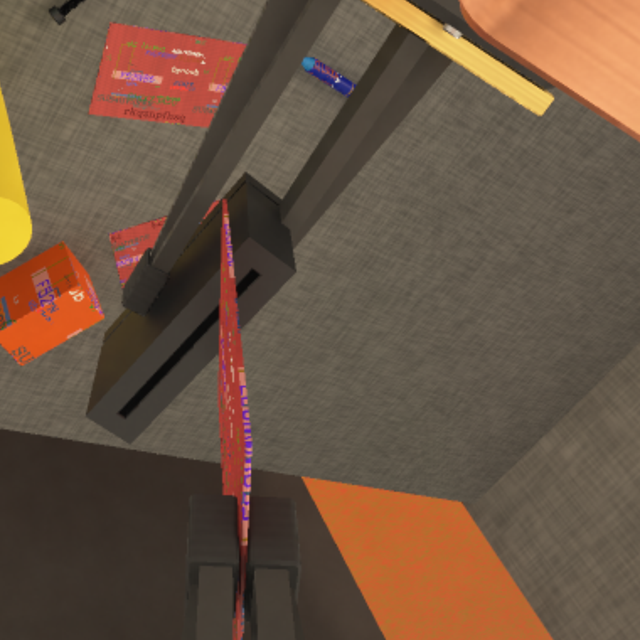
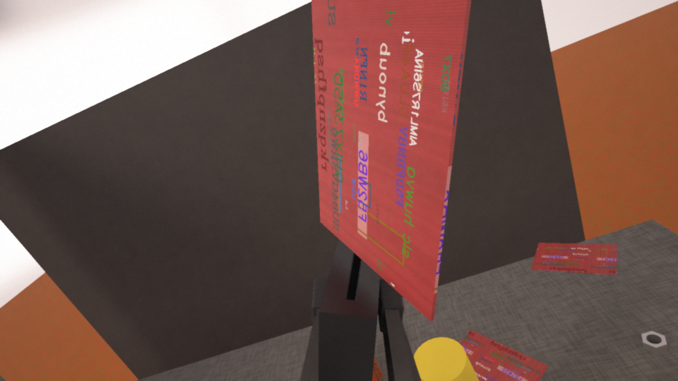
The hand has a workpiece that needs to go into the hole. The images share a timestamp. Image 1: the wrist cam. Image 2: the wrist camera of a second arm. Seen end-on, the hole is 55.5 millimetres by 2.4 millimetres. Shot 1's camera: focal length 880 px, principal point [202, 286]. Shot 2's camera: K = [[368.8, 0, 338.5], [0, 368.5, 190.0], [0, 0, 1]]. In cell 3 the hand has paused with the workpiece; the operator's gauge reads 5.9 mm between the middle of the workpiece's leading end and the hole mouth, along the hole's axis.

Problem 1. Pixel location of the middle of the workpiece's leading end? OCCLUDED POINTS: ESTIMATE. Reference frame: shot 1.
[221, 303]
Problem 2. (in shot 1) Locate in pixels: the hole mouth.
[185, 347]
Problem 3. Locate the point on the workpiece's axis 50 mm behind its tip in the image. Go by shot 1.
[231, 435]
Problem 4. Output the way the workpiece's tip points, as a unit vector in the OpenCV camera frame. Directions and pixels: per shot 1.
[-0.02, -0.48, 0.88]
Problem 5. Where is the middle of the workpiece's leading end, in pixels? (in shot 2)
[365, 261]
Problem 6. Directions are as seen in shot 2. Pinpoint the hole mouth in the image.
[359, 244]
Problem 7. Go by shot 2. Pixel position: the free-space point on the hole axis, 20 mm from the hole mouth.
[362, 190]
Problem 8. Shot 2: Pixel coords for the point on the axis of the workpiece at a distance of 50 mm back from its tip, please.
[368, 79]
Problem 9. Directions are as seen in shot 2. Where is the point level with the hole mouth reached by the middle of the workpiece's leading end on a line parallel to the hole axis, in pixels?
[364, 278]
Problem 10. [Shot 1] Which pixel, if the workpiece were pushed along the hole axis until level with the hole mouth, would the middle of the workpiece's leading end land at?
[222, 292]
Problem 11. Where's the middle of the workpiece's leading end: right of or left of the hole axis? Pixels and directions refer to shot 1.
right
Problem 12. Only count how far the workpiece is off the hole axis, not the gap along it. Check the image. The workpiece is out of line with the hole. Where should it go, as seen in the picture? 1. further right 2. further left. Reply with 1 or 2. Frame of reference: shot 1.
2
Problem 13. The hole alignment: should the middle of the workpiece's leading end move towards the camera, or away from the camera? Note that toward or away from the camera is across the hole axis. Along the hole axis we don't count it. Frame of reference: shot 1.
away
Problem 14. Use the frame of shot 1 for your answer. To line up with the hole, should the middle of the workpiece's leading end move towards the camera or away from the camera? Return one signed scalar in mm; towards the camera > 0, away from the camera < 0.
-16.6
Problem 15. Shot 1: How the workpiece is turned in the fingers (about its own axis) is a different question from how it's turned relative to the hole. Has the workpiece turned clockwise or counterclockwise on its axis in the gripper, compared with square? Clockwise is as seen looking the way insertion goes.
counterclockwise
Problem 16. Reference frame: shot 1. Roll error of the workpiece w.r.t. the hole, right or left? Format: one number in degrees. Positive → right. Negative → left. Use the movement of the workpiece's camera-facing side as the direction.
-38
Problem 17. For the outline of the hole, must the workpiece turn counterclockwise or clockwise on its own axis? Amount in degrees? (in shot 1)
clockwise, 38 deg
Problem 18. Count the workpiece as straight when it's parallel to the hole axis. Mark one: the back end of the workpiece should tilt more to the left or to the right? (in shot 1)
left
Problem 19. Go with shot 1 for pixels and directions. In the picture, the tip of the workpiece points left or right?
left
